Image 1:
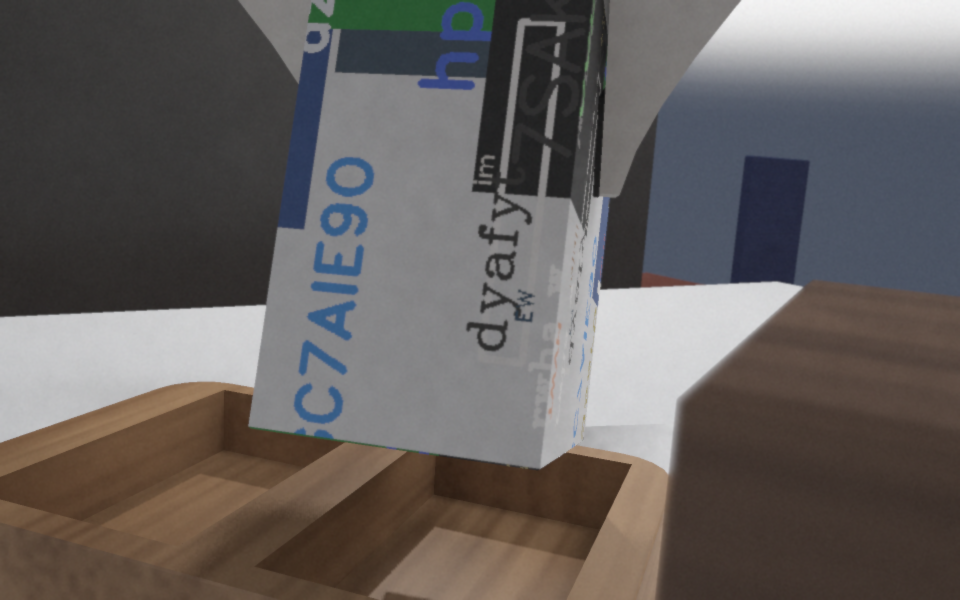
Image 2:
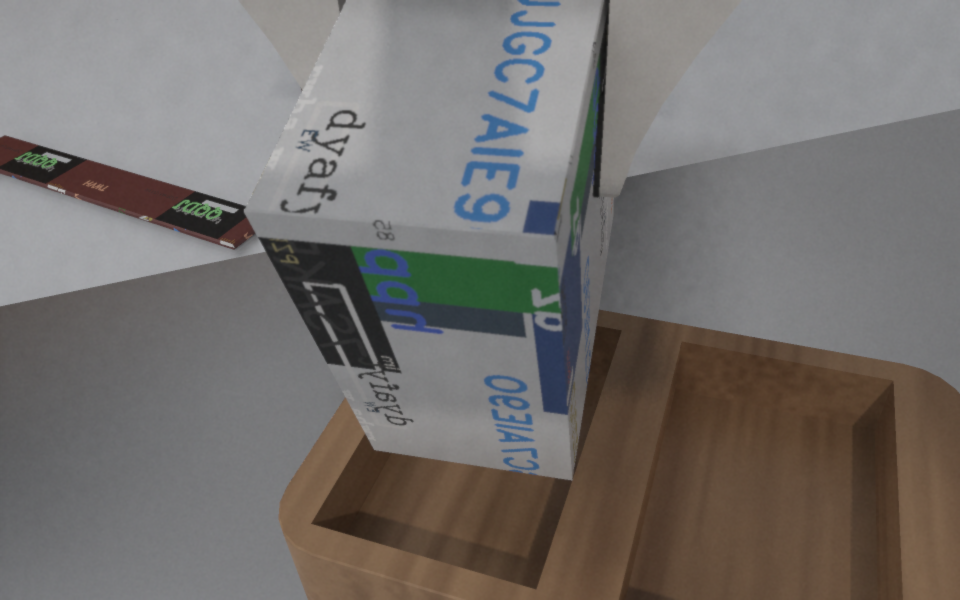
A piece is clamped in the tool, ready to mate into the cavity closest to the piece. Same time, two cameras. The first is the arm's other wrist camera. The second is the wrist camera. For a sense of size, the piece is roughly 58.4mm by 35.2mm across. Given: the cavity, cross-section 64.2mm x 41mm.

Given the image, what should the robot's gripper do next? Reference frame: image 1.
Swing the piece's upper end 3° left and 15° toward the camera, pivoting on its bottom. Roll it 6° clockwise, as seen from its upper end. Move the piece 4.8 mm right and 9.6 mm away from the camera. Then push it straight in.
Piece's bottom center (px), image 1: (450, 436)
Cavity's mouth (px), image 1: (476, 506)
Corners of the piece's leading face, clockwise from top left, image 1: (248, 428), (398, 416), (583, 441), (539, 471)
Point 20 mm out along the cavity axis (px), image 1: (483, 389)
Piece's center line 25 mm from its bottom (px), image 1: (470, 272)
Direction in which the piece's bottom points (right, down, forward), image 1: [-0.12, 0.99, -0.09]
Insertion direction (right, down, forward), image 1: [-0.06, 0.98, 0.17]
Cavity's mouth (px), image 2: (483, 416)
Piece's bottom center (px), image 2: (503, 324)
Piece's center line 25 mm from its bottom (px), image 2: (488, 243)
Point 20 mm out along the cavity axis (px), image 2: (476, 341)
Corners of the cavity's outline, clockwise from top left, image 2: (446, 297), (621, 330), (536, 589), (310, 523)
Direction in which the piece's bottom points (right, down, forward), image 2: [0.12, 0.57, 0.81]
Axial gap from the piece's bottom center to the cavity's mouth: 15.3 mm
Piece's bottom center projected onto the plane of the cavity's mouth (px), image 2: (506, 380)
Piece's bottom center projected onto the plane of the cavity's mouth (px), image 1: (444, 531)

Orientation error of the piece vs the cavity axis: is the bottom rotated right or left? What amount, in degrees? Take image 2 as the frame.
4° right

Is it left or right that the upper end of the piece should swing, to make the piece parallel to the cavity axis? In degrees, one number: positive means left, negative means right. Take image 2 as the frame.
-4
